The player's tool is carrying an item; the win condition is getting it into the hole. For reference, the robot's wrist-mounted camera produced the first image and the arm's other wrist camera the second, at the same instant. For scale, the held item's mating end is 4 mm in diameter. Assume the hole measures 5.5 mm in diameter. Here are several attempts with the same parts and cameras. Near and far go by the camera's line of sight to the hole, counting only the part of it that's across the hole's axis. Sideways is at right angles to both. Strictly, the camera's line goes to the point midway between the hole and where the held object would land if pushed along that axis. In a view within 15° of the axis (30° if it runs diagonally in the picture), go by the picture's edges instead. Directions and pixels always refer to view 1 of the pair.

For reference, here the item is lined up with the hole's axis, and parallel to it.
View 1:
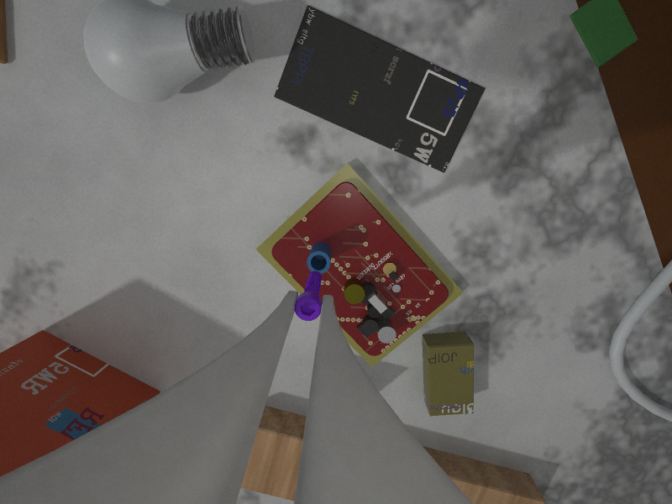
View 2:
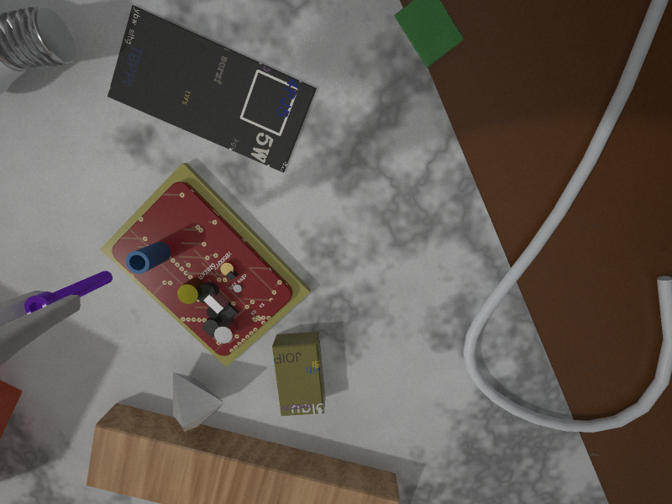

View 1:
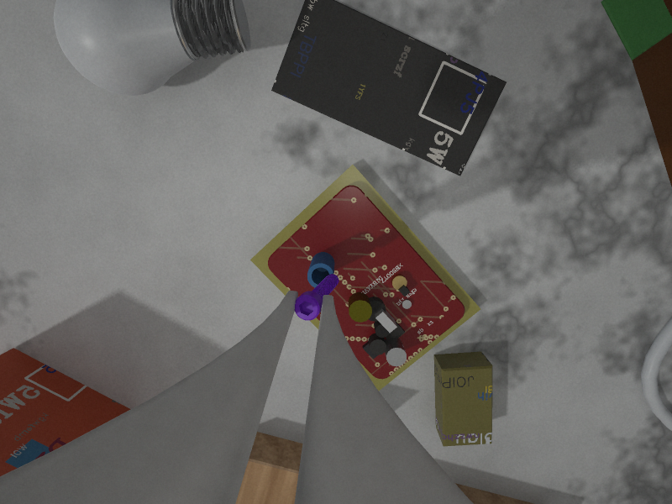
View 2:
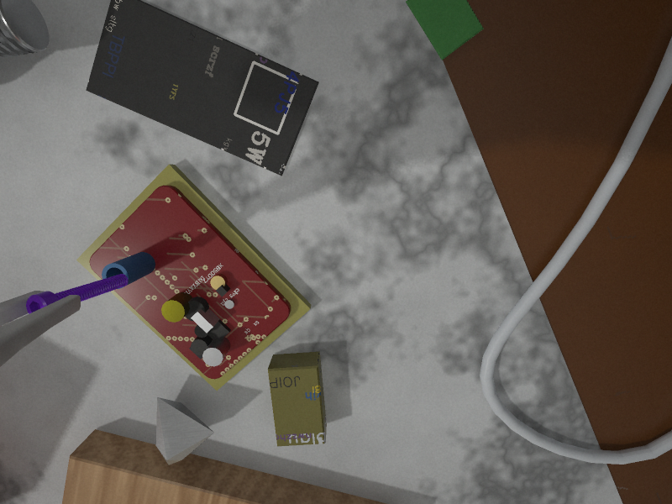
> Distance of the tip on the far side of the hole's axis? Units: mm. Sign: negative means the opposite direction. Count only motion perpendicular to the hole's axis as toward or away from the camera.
0.0

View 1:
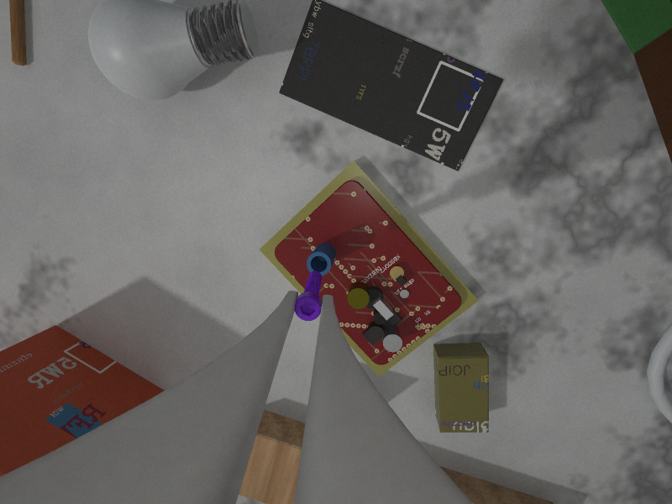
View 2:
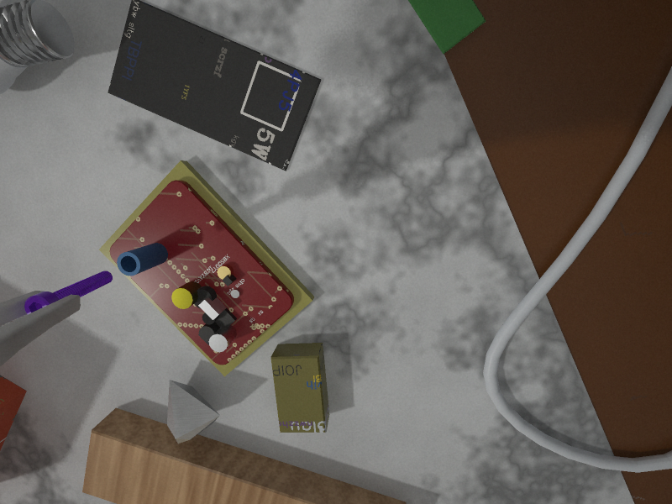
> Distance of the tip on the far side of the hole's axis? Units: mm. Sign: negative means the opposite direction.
0.8
